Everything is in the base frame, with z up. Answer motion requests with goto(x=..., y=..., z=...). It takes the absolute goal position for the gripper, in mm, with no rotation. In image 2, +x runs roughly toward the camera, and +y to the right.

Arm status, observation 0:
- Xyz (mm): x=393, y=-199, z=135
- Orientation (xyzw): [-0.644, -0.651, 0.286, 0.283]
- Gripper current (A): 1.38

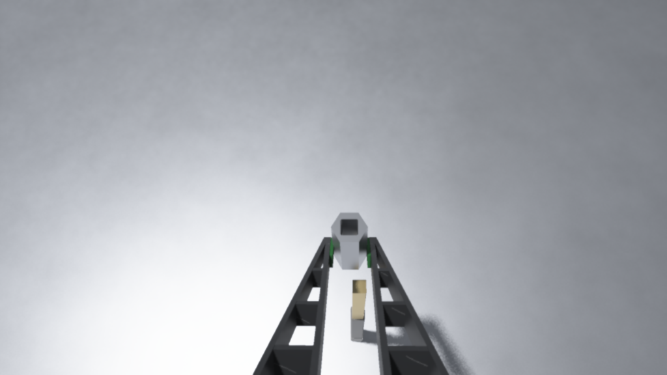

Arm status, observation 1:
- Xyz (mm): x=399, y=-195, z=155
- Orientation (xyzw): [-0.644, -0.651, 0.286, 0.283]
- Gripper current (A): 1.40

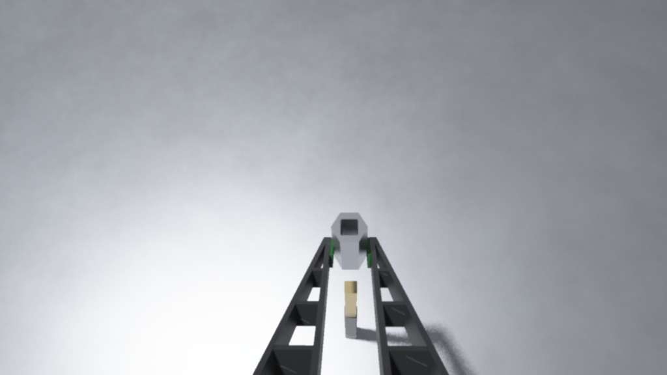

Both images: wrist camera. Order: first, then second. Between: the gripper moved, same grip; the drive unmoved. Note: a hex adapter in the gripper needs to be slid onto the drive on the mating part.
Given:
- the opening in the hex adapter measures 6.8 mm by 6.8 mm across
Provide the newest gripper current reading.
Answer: 1.40 A

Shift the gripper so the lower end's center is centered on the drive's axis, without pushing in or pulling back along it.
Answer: goto(x=403, y=-195, z=155)

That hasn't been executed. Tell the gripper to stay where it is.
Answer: goto(x=399, y=-195, z=155)
